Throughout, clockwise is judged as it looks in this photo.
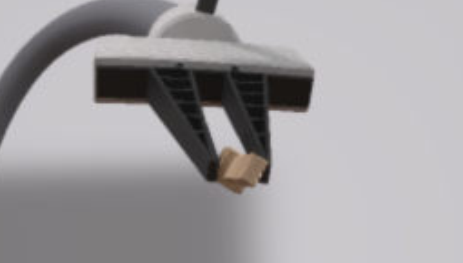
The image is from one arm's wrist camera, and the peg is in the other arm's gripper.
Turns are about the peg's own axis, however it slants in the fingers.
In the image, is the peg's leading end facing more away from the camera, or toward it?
toward
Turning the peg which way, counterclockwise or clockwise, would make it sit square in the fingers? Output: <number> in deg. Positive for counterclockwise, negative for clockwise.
29
